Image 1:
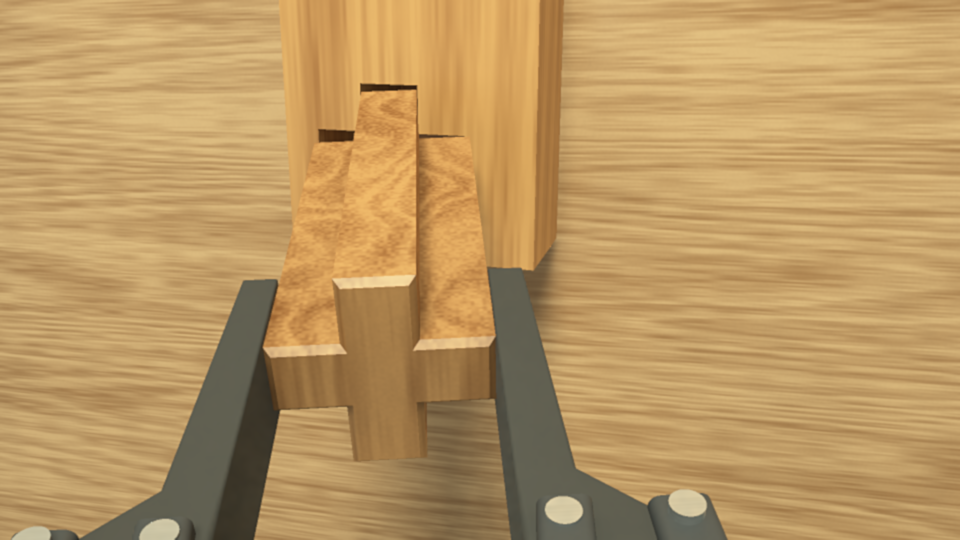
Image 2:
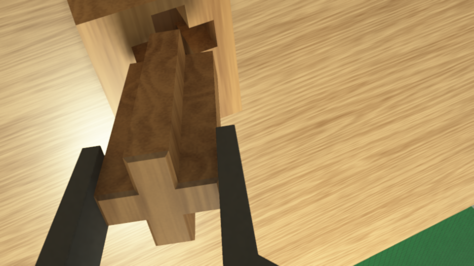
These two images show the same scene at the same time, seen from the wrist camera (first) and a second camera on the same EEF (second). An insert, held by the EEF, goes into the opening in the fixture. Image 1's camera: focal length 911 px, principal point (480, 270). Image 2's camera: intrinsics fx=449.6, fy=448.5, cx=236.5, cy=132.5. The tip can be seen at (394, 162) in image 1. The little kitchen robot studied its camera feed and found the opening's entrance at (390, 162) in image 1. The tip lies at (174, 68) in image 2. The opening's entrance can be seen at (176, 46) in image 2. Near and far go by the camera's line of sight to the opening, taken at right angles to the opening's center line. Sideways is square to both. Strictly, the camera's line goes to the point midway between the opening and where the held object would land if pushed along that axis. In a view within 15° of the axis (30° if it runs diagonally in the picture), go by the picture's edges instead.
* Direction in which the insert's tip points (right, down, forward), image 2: [-0.07, -0.58, 0.81]
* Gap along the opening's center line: 12 mm
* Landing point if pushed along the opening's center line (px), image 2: (166, 54)
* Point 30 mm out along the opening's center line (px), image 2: (198, 84)
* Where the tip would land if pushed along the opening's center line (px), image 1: (410, 154)
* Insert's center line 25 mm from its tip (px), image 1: (391, 207)

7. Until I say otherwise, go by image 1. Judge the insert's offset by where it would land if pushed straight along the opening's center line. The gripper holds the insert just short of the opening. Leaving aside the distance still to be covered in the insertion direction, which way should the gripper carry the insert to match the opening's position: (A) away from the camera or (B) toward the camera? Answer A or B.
A
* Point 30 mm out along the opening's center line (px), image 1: (345, 185)

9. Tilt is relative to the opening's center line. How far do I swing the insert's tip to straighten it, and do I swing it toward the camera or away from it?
10°, toward the camera

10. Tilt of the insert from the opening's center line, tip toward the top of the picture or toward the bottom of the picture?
Up

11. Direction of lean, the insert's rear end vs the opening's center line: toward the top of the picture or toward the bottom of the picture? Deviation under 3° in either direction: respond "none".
Down
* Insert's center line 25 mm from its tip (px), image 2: (171, 96)
